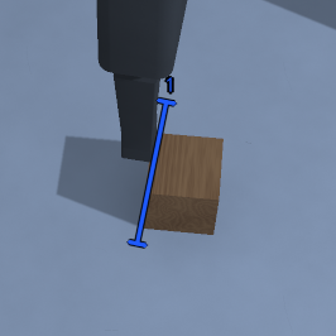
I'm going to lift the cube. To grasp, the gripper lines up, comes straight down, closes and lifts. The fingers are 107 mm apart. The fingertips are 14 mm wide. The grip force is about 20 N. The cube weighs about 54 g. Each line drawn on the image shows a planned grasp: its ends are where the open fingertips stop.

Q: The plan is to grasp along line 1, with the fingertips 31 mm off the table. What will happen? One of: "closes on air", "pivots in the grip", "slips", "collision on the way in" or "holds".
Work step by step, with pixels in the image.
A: Open fingertips: (137, 243) and (166, 101)
Way in: clear.
The fingers overlap it by 14 mm from their tips.
Width at the pads: 44 mm
Once gripped, the pads press on it head-on.
Weight: about 54 g
Center of mass: (183, 184), 20 mm horizontally from the middle of where it's gripped
The pads can hold that.
Answer: holds
